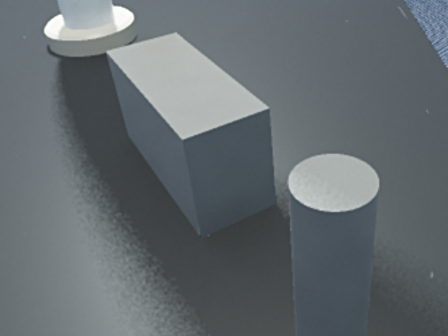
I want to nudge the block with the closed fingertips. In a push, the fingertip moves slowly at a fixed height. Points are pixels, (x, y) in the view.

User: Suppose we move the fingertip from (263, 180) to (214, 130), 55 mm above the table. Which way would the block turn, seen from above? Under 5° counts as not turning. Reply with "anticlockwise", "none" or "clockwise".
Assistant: none
